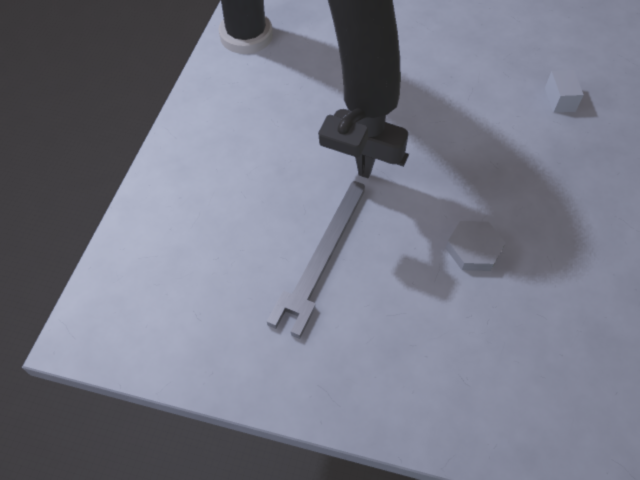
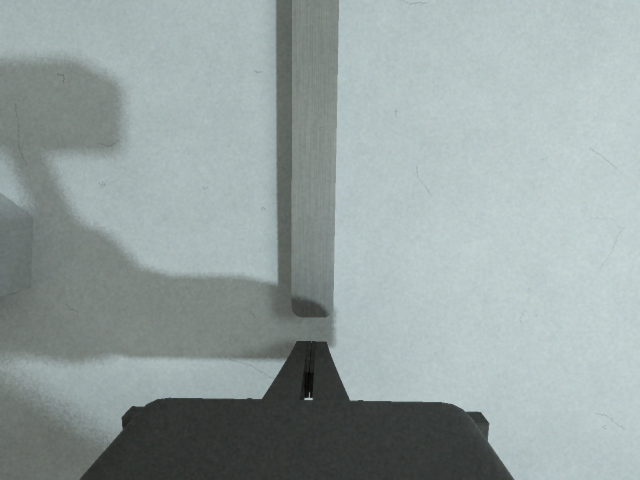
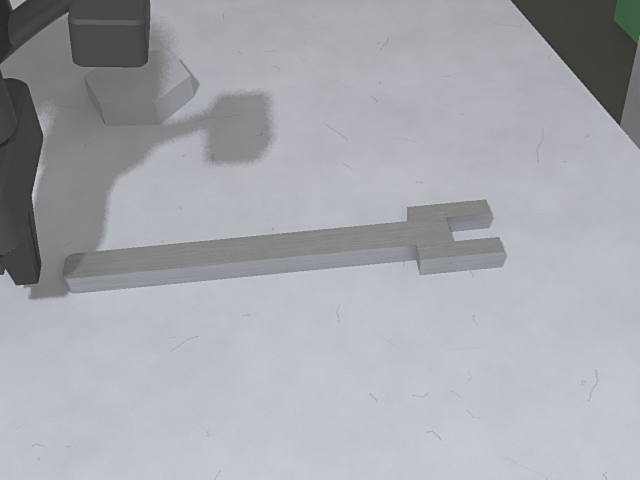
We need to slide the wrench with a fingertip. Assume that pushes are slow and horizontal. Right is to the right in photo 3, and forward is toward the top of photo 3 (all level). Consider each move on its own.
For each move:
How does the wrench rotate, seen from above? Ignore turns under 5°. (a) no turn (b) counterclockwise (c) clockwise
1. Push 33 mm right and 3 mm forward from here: a
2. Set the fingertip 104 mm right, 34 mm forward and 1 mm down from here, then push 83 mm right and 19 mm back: a
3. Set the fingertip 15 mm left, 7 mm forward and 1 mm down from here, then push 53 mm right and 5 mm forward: a
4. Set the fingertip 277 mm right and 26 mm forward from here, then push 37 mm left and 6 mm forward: a
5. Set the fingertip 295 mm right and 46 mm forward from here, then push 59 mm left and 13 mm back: a
